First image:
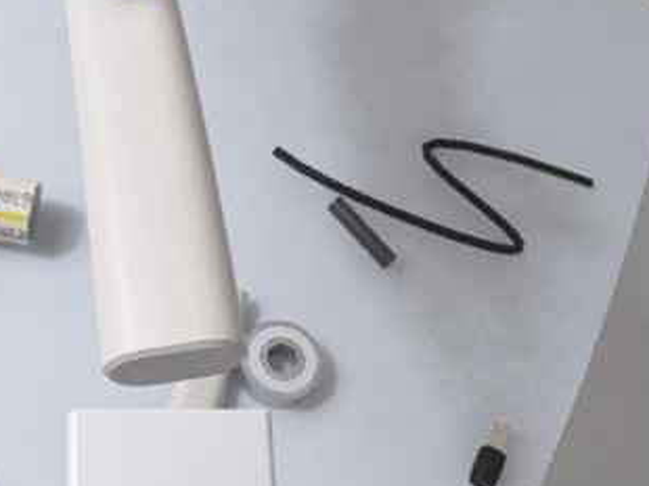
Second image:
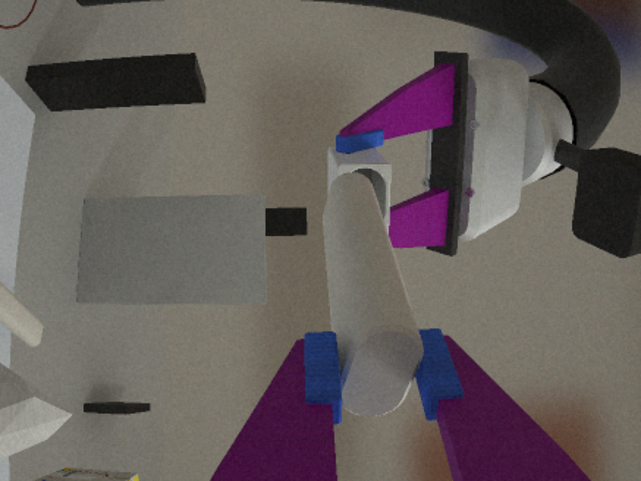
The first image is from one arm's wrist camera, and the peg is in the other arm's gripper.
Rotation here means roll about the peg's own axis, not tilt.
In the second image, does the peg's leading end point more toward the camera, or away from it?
Away
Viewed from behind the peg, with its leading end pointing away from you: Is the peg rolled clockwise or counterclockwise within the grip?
Clockwise
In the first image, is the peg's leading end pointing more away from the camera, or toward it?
Toward
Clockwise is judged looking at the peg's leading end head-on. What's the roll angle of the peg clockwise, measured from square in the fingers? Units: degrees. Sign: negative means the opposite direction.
-14
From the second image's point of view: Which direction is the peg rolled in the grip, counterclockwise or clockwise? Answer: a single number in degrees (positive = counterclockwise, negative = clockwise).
-14
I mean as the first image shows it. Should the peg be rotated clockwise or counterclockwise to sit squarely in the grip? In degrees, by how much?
14° clockwise
